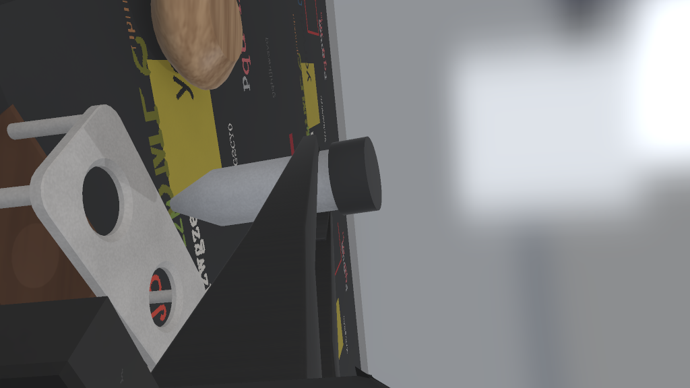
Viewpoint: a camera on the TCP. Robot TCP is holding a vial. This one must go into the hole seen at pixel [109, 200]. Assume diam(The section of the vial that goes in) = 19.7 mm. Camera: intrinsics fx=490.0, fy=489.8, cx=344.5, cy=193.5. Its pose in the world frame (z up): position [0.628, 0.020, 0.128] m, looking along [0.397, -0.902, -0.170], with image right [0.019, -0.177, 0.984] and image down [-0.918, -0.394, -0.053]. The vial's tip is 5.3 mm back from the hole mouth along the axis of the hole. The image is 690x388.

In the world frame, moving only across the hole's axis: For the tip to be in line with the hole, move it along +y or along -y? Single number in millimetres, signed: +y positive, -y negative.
28.1

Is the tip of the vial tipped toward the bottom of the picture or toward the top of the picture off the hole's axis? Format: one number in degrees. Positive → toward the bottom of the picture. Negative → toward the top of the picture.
3
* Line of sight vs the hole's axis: 58°

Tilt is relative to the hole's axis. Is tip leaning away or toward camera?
away

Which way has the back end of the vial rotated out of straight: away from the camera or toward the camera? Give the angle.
Toward the camera, 7°
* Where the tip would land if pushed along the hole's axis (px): (159, 206)
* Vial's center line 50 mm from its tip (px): (308, 183)
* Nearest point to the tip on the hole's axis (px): (126, 198)
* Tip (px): (174, 204)
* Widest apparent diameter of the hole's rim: 71 px
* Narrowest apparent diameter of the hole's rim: 41 px
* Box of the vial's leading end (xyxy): [169, 197, 178, 211]

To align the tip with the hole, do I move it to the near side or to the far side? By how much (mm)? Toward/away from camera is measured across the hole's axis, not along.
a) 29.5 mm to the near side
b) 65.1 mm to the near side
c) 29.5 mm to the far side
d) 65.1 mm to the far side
a

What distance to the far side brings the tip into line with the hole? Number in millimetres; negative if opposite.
-29.5

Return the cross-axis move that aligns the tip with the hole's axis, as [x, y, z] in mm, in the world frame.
[-9.4, 28.1, 1.6]

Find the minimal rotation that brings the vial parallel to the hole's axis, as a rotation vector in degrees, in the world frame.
[8, 1, -1]

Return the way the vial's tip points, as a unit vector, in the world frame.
[-0.05, -0.10, -0.99]

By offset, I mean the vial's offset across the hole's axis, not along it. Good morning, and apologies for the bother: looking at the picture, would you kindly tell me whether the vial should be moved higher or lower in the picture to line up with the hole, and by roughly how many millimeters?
Higher, by 3.6 mm

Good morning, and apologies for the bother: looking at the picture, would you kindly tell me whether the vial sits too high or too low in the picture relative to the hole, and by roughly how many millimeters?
Too low, by 3.6 mm
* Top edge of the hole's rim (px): (105, 165)
